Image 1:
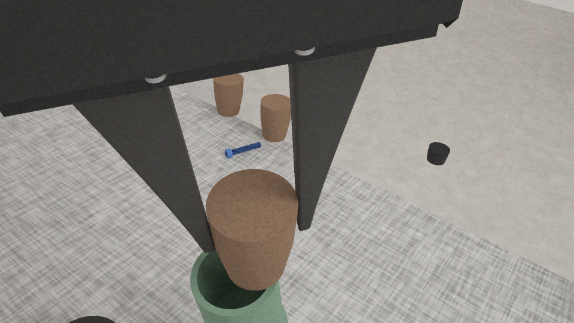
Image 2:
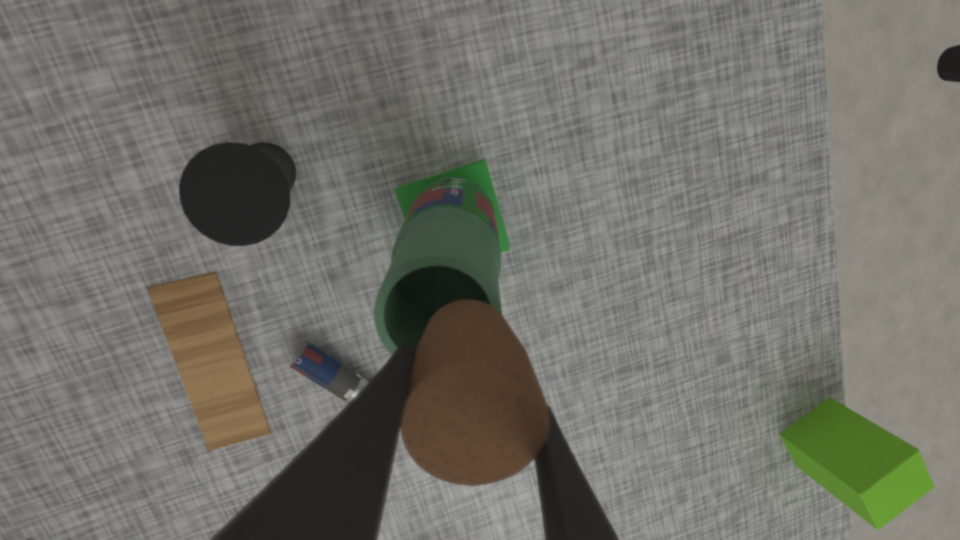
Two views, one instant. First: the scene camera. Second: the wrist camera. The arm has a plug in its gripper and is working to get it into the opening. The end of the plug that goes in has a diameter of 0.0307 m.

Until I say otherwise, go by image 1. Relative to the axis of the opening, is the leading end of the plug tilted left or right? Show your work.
Leading end at x=255, y=263
30 mm back along its center line: x=253, y=221
If it were straight, that would be at x=247, y=222
The difference has a component of 5.4 px right
At about 2.73 px/mm, that's 5.4 / 2.73 = 2.0 mm
Its back end leans asin(2.0 / 30) = 4° that way, so its leading end points left
=> left
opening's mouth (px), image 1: x=233, y=274
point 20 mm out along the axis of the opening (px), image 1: x=227, y=248
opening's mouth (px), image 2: x=438, y=317
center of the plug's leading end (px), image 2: x=467, y=338
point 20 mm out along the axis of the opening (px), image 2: x=433, y=348
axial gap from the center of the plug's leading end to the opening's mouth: 4.9 mm
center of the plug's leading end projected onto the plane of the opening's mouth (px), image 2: x=467, y=331
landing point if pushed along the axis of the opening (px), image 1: x=256, y=269
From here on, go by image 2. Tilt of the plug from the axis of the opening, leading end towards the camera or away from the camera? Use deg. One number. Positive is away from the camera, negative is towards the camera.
-1
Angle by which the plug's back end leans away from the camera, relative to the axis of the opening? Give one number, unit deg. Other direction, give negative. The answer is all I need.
1
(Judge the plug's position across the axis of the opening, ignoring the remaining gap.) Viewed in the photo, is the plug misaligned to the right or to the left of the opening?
Right
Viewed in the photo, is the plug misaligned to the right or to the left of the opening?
Right
